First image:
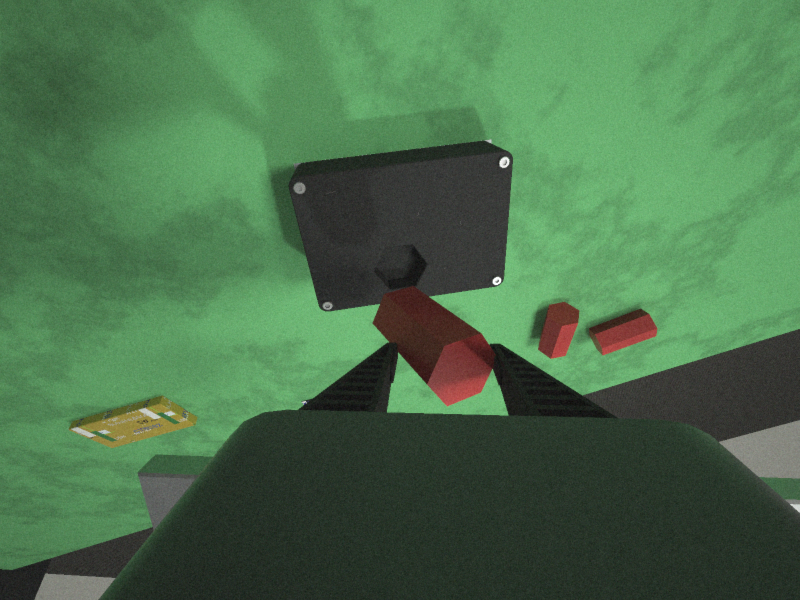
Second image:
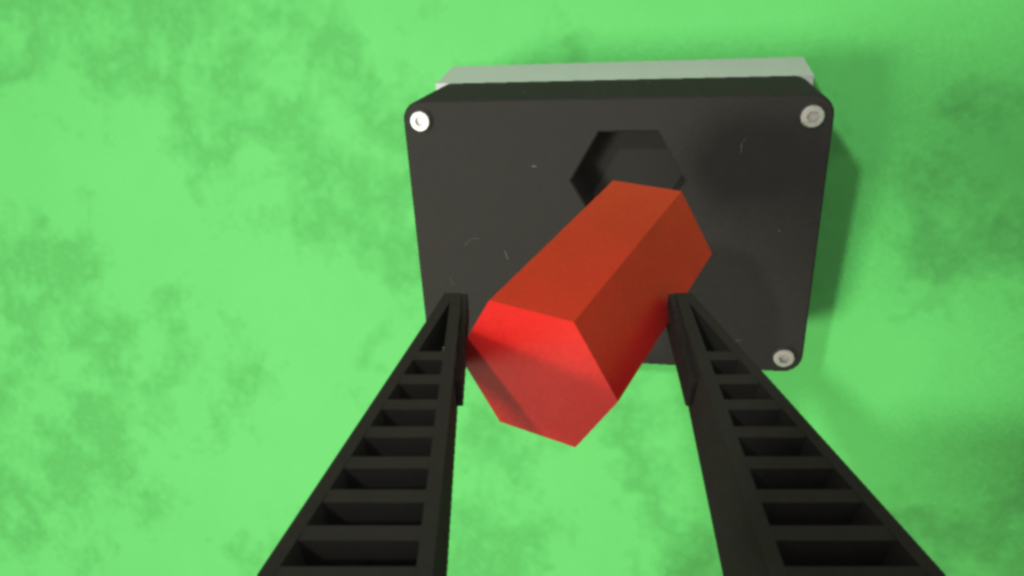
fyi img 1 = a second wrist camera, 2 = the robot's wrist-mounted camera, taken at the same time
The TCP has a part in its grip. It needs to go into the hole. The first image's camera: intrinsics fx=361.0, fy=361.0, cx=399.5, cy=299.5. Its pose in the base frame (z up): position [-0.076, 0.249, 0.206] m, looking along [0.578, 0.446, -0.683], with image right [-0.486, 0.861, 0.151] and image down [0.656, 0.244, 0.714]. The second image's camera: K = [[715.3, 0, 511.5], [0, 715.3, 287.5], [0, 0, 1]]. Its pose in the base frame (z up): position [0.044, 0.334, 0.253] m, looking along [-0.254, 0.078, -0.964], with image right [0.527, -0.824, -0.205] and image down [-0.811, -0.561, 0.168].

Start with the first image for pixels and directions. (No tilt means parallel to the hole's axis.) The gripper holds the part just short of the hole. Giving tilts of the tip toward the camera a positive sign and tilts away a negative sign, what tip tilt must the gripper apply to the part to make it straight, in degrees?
+5°
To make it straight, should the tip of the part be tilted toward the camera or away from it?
The tip should be tilted 5° toward the camera.
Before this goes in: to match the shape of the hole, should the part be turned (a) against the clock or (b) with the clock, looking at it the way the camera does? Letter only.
a
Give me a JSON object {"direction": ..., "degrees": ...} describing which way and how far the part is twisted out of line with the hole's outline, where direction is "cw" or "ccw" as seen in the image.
{"direction": "cw", "degrees": 2}
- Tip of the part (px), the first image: [401, 314]
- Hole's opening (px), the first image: [400, 268]
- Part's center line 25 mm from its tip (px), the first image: [426, 337]
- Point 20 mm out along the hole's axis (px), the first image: [405, 284]
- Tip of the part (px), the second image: [644, 240]
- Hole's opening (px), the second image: [627, 181]
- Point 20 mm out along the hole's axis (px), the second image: [623, 202]
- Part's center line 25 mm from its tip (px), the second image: [598, 295]
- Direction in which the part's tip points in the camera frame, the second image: [0.49, -0.48, 0.73]
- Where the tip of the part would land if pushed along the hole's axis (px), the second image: [649, 181]
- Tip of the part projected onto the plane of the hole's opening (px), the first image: [390, 269]
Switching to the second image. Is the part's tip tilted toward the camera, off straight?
Yes.
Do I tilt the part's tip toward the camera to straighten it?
No.
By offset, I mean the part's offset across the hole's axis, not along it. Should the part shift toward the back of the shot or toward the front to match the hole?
Toward the back
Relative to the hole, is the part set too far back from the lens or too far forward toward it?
Too far forward toward the lens, 1 mm.
